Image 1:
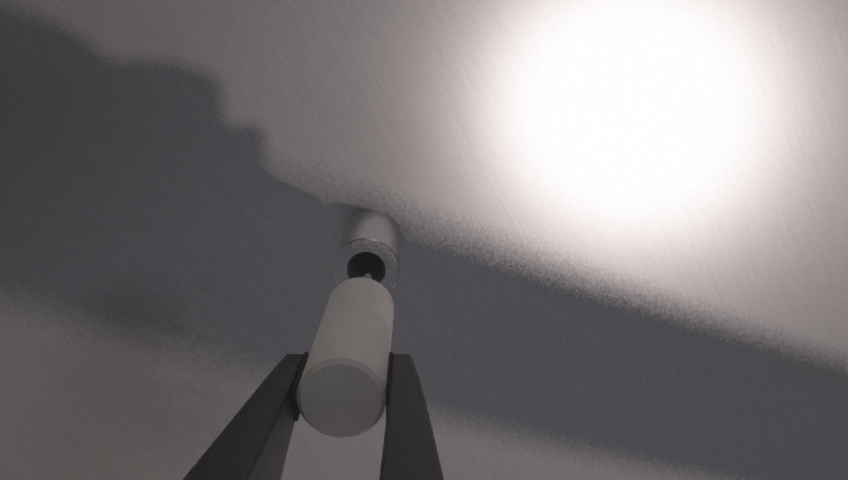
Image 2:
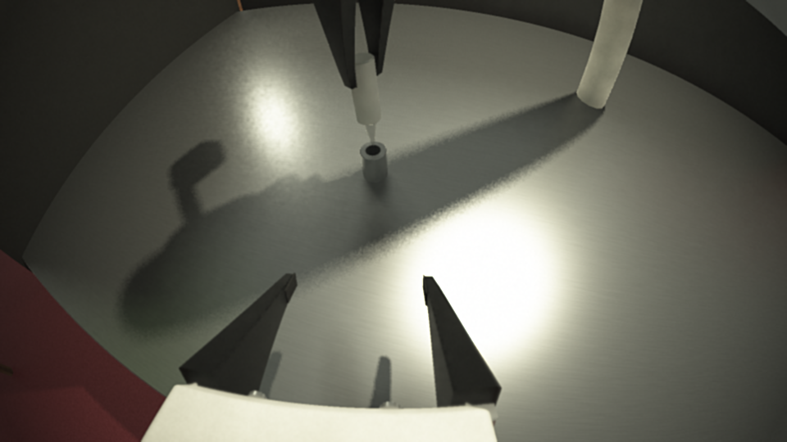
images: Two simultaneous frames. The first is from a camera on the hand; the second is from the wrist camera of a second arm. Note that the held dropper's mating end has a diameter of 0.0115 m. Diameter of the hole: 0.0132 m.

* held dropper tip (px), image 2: x=373, y=144
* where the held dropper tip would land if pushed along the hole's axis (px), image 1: x=369, y=269
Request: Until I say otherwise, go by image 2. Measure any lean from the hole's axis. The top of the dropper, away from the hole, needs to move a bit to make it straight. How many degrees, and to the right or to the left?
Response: 3° to the right
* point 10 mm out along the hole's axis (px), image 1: x=363, y=282
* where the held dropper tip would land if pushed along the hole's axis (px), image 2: x=373, y=149
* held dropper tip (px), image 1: x=367, y=276
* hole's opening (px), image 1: x=366, y=269
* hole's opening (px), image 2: x=373, y=150
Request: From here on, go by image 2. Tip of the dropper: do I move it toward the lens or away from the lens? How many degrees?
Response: Away from the lens, 4°
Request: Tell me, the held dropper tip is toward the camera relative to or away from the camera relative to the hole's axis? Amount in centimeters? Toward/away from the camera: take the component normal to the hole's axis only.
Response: away, 0.06 cm
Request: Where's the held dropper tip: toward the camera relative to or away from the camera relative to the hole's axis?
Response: away
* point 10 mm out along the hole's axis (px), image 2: x=372, y=141
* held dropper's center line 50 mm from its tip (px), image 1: x=353, y=341
